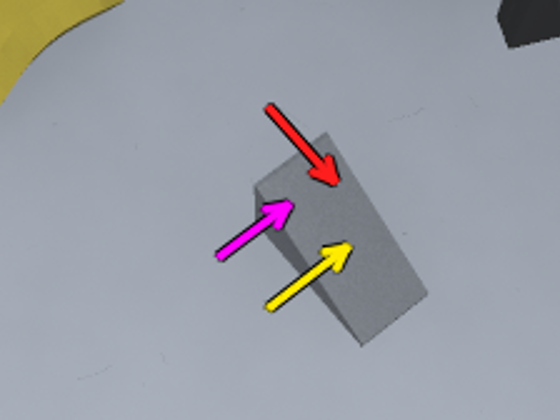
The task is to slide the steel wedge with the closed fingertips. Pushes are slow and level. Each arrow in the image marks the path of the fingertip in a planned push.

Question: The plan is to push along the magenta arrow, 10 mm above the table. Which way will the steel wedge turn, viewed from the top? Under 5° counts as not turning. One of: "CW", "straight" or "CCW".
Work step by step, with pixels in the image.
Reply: The push goes from (220, 255) to (287, 205).
In the image, it goes mostly right.
The center of mass is at (327, 229).
The push's line passes above the center of mass.
Pushing right, above the center of mass, turns it clockwise.
Answer: CW
